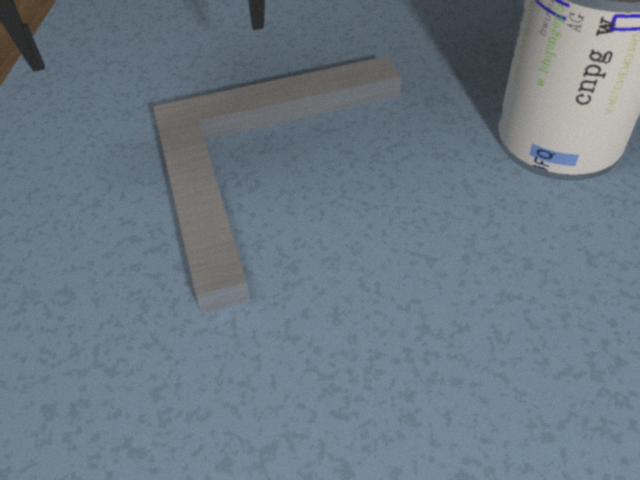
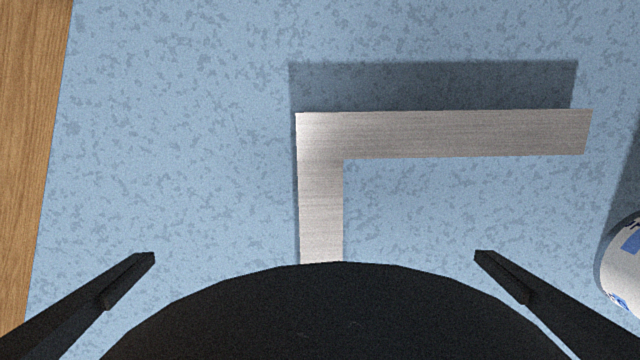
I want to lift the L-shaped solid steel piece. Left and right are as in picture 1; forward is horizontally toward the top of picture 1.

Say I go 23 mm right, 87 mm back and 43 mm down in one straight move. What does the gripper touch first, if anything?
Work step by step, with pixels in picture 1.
Path of the gripper's tip: (151, 47) to (189, 230)
Height above the table: 82 mm to 39 mm
Nothing is in the way.
Answer: Nothing
